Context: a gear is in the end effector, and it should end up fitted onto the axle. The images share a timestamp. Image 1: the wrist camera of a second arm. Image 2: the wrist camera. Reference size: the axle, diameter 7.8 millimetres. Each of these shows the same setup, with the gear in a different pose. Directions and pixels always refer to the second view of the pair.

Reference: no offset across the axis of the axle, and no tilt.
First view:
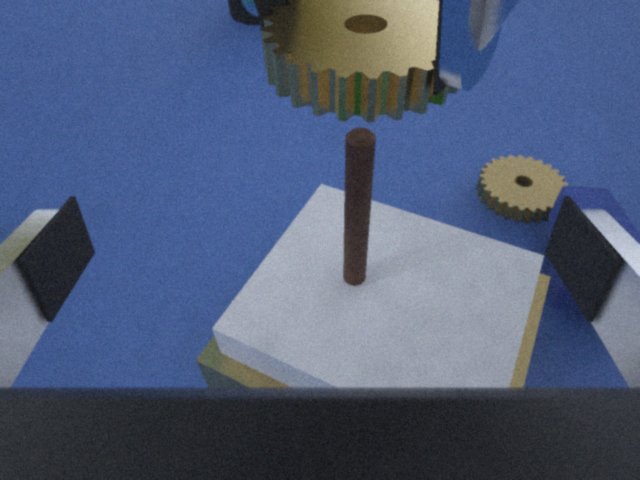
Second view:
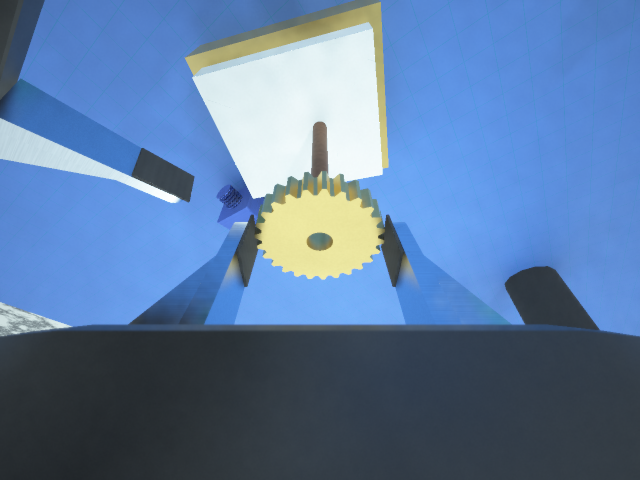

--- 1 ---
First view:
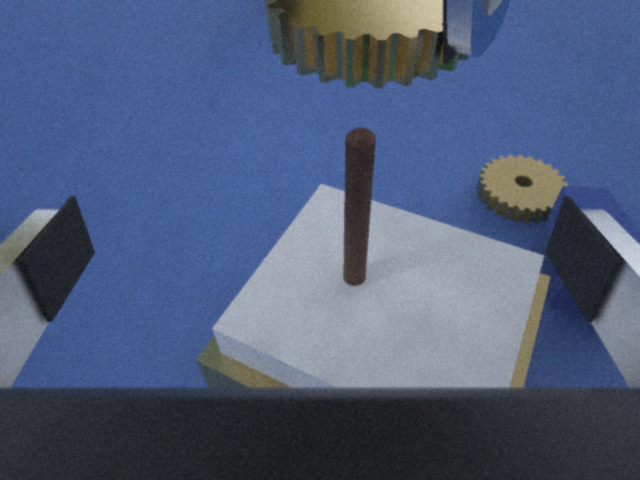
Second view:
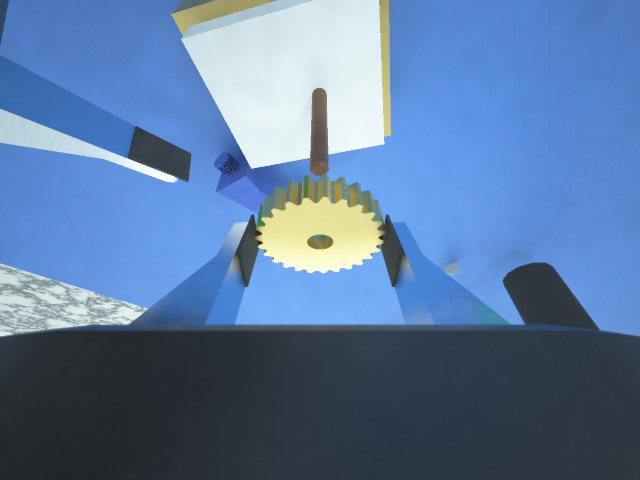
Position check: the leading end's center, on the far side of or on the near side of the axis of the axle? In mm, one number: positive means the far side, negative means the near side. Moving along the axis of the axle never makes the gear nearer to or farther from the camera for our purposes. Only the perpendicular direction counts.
3

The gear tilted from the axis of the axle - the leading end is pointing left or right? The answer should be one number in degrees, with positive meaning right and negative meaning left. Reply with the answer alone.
0
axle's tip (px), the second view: [319, 170]
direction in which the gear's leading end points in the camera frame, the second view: [0.00, -0.82, 0.58]

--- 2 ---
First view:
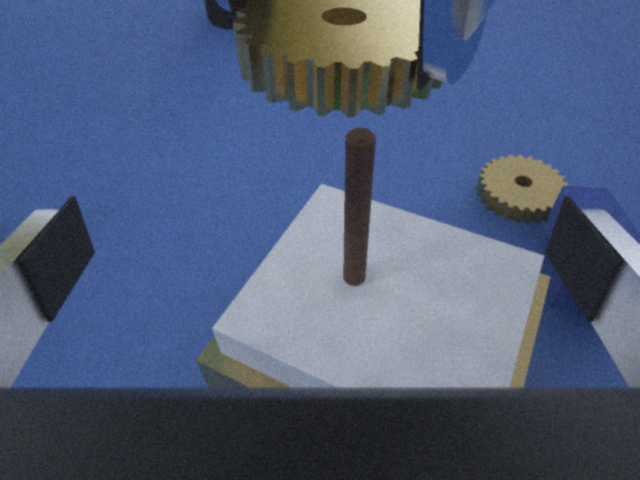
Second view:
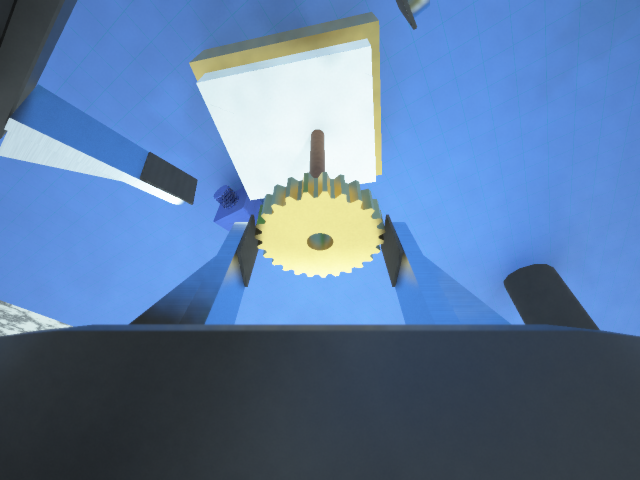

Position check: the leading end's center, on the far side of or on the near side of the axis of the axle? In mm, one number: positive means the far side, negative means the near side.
-6

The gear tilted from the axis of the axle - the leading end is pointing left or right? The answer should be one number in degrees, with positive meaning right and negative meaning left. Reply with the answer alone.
0
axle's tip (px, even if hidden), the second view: [316, 199]
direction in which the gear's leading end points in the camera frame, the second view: [0.00, -0.76, 0.65]

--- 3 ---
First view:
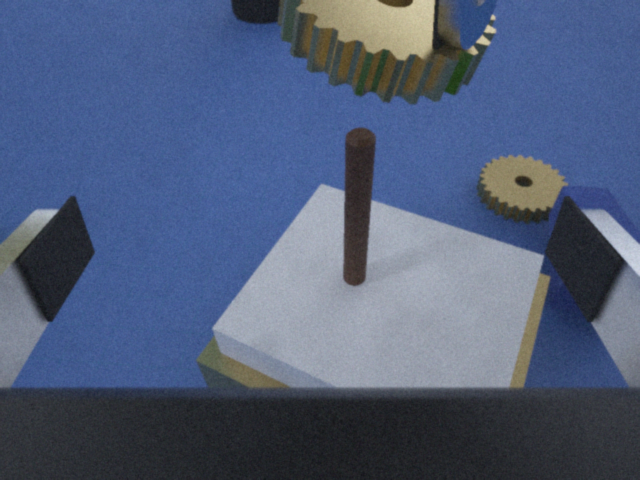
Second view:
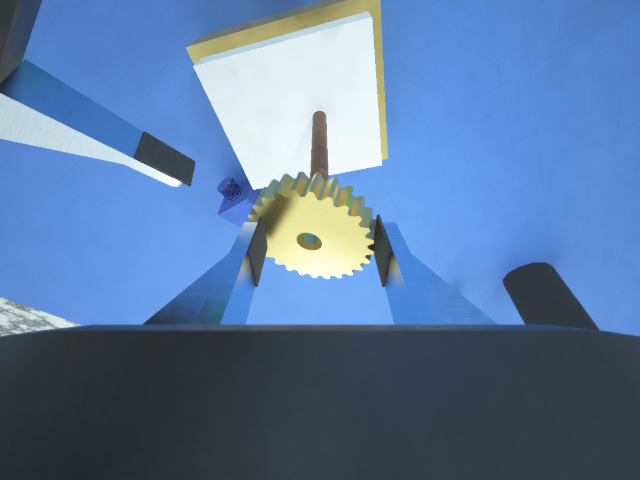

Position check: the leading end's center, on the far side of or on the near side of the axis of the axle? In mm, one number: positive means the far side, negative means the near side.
3

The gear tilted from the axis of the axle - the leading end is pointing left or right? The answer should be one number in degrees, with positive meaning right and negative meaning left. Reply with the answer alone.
13
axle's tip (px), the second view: [319, 177]
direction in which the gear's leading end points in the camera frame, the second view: [0.22, -0.74, 0.64]

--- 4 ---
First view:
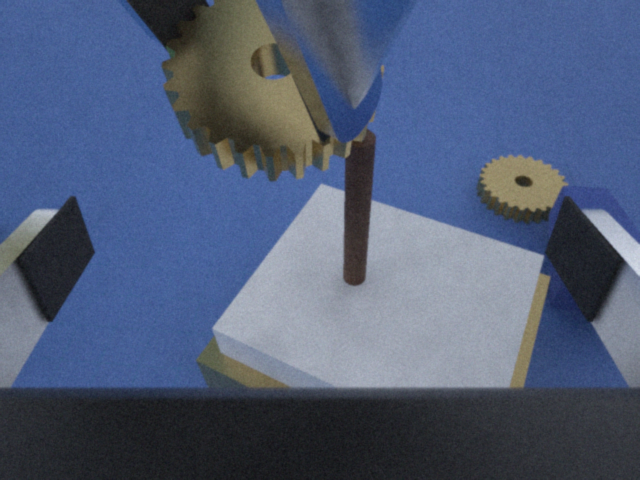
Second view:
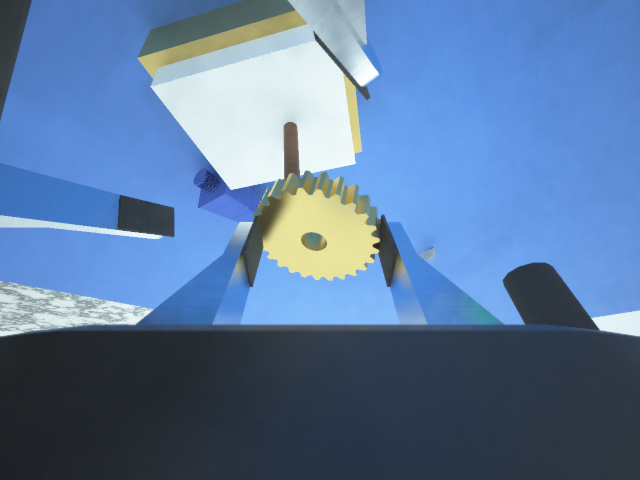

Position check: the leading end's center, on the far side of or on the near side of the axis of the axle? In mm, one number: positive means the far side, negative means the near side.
-18

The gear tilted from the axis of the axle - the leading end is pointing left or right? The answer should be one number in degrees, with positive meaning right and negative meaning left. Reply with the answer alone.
15
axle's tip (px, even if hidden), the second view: [293, 215]
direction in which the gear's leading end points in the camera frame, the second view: [0.18, -0.71, 0.68]

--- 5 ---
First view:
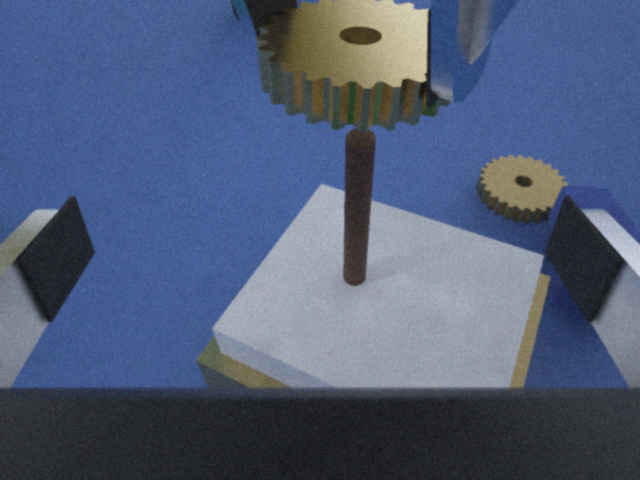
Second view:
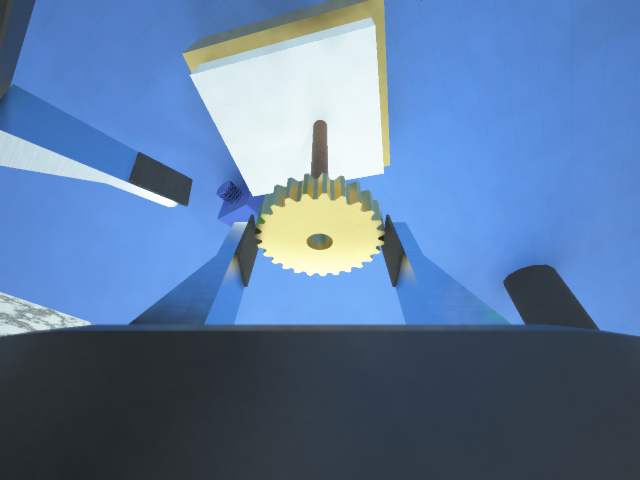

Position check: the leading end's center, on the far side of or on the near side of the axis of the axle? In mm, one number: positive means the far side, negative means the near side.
-1

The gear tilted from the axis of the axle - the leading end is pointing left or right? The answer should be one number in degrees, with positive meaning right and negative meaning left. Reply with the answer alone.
1
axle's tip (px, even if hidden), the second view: [319, 196]
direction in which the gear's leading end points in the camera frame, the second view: [0.02, -0.78, 0.63]
